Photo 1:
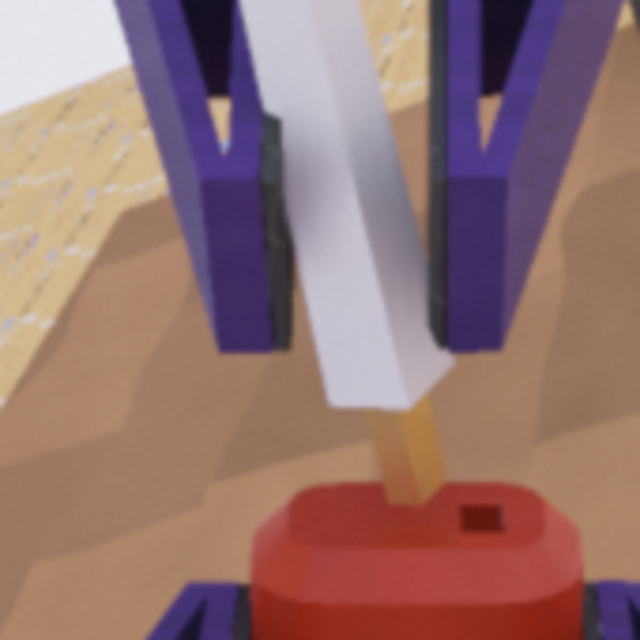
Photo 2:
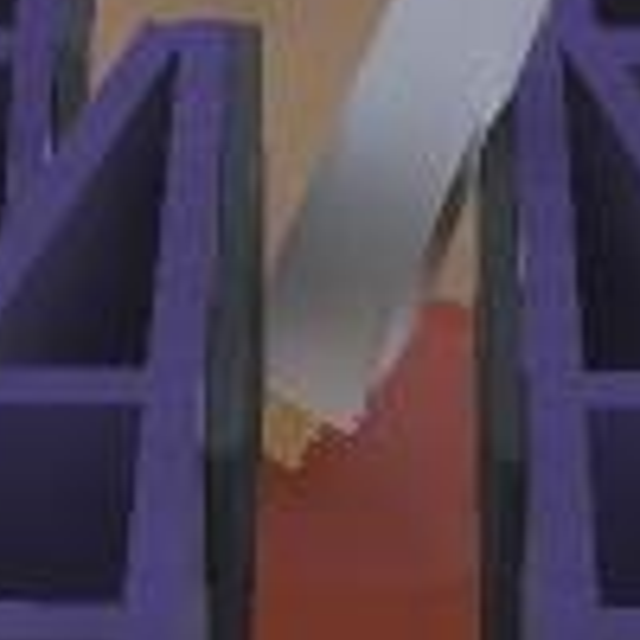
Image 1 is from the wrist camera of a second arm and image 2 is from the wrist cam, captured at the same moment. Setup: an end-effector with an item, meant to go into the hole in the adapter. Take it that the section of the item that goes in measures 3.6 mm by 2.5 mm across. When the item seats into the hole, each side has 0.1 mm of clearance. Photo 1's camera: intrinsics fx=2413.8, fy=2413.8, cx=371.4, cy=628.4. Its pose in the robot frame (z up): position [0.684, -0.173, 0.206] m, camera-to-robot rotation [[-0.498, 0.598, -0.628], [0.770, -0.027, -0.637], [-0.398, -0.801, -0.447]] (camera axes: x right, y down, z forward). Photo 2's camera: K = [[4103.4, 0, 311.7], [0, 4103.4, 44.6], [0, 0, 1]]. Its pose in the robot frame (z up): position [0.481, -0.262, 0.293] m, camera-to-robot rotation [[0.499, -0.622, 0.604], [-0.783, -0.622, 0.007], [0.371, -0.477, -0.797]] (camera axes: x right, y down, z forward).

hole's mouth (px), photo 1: (481, 517)
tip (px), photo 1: (418, 491)
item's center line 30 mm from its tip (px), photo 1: (311, 49)
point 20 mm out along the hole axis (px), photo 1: (484, 224)
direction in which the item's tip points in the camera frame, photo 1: [0.22, 0.84, 0.49]
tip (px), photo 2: (288, 427)
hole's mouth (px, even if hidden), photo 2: (196, 406)
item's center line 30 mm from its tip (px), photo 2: (437, 78)
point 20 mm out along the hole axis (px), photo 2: (176, 180)
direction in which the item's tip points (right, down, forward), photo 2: [-0.19, 0.52, 0.83]
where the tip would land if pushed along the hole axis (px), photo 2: (288, 438)
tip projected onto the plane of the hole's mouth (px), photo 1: (418, 506)
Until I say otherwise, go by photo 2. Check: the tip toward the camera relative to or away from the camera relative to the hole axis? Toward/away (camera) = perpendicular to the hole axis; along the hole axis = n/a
toward
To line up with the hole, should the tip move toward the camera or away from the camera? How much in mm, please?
away, 1.9 mm
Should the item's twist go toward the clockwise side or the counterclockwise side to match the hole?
counterclockwise
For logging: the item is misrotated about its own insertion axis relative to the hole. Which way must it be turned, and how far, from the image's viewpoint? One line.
counterclockwise 28.3 degrees
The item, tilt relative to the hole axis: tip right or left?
left
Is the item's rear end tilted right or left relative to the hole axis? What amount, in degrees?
right, 11.9°
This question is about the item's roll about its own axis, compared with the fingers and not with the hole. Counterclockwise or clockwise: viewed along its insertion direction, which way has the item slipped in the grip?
It has slipped clockwise in the grip.
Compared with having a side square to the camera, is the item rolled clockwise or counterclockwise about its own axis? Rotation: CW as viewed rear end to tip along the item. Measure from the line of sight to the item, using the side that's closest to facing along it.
clockwise
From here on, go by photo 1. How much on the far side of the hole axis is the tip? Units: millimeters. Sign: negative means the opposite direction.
1.5
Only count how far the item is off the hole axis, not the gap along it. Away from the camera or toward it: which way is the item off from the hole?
away
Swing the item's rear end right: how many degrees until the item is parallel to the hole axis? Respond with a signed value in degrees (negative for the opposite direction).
11.9
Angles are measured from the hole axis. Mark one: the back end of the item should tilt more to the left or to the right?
right
